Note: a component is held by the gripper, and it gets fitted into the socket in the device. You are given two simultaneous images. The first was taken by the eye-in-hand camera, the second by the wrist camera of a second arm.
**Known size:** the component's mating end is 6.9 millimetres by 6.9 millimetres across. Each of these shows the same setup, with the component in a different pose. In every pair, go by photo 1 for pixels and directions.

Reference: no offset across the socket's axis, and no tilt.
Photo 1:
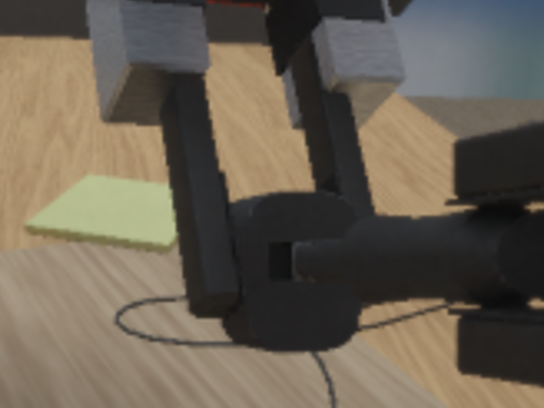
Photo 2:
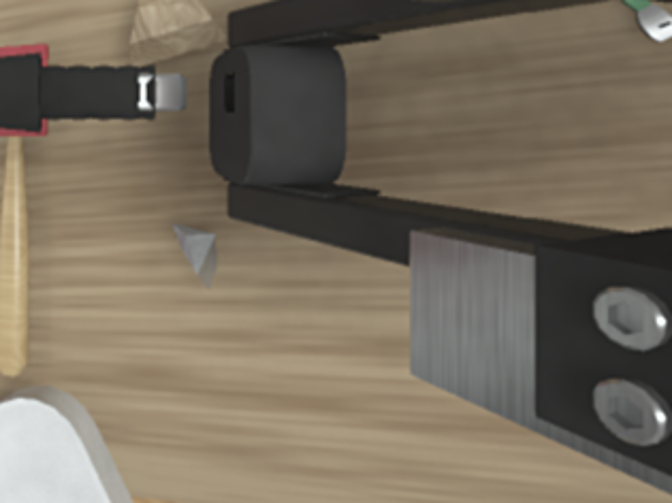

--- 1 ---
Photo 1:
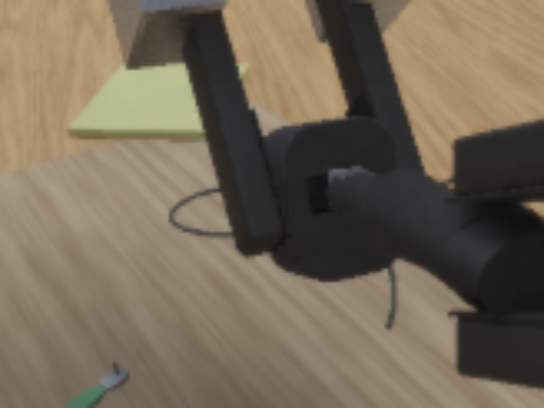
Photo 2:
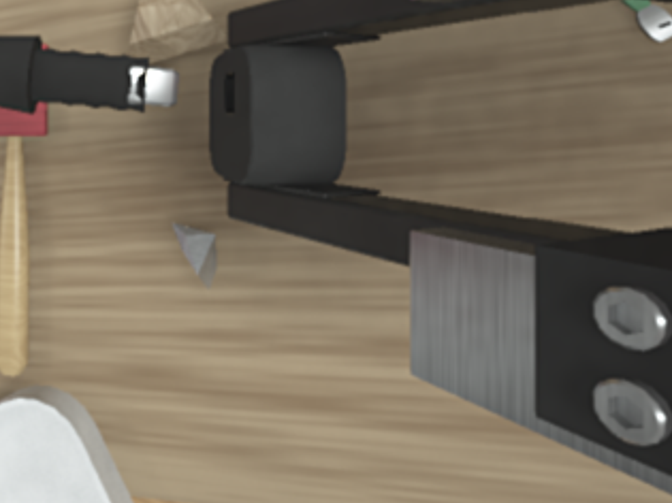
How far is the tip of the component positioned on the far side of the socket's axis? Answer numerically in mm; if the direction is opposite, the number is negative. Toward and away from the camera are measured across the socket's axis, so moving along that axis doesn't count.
-1.2

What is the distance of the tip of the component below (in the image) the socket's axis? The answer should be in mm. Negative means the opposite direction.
-1.5

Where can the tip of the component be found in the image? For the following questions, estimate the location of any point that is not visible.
(343, 186)

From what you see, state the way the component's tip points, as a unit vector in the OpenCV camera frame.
[-0.26, -0.26, 0.93]

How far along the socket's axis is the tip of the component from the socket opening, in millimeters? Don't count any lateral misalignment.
10.2 mm
